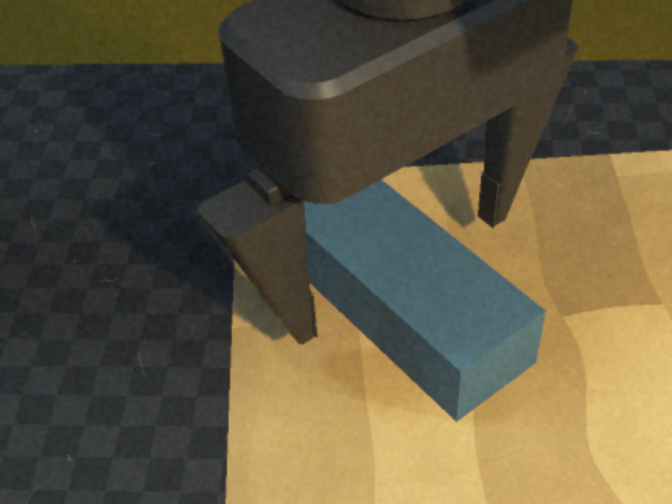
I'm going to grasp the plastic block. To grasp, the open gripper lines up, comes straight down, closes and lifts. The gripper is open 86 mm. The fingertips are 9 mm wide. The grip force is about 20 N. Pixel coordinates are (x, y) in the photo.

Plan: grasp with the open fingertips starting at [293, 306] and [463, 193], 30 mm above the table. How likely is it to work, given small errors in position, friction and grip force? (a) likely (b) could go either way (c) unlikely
b
